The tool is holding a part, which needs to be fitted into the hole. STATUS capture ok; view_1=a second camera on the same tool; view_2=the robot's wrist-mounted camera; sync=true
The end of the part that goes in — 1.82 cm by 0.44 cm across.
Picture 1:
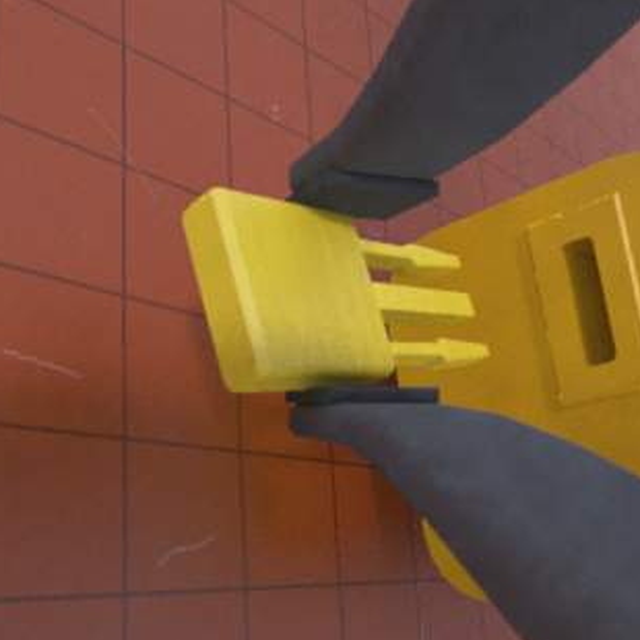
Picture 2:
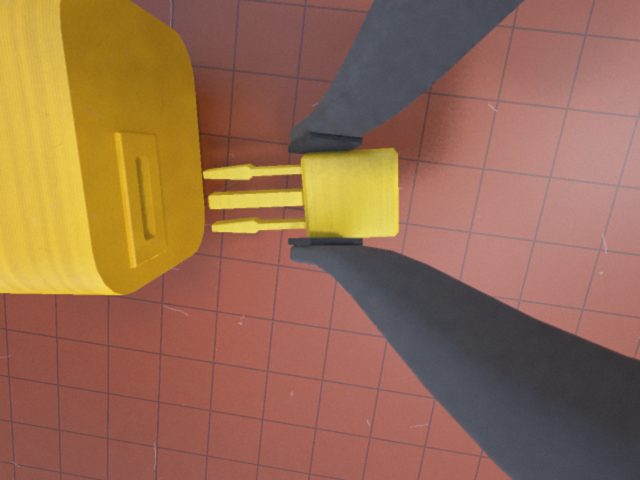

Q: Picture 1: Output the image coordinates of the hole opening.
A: (587,301)
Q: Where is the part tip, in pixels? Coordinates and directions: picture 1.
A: (461,310)
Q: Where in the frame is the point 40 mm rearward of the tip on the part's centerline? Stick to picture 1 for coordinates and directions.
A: (281,294)
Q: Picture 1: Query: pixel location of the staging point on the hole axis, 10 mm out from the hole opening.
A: (556,295)
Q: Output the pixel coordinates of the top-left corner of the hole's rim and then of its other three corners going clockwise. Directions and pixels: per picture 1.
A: (557,246), (591,234), (618,360), (583,368)
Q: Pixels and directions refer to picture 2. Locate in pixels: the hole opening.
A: (146,198)
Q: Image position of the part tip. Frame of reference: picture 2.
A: (210,200)
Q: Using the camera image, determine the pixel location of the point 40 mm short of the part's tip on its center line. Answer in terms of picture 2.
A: (358,194)
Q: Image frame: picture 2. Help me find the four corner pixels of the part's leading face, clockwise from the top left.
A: (203,171), (209,169), (218,227), (212,231)
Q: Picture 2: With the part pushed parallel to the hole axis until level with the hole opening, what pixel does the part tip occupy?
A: (177,200)
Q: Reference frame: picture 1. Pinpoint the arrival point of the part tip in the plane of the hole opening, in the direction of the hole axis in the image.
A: (493,315)
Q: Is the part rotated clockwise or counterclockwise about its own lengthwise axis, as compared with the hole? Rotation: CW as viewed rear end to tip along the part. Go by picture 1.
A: counterclockwise
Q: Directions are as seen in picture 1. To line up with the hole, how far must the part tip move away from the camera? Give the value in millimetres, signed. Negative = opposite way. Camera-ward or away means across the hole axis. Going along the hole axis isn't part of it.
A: -16
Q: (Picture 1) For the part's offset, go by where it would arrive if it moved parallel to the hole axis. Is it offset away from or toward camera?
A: Away
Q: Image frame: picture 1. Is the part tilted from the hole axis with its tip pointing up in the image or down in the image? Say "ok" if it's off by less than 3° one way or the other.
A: ok
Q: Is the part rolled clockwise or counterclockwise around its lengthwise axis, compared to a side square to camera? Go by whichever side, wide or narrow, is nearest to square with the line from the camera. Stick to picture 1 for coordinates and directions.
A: counterclockwise
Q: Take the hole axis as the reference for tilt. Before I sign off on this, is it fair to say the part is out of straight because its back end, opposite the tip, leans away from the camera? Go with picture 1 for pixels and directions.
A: No
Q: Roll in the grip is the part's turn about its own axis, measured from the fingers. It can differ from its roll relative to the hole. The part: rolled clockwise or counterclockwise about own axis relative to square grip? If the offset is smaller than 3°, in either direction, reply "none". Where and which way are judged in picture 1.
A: counterclockwise
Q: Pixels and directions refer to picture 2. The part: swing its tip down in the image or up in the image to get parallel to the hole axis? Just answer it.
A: up
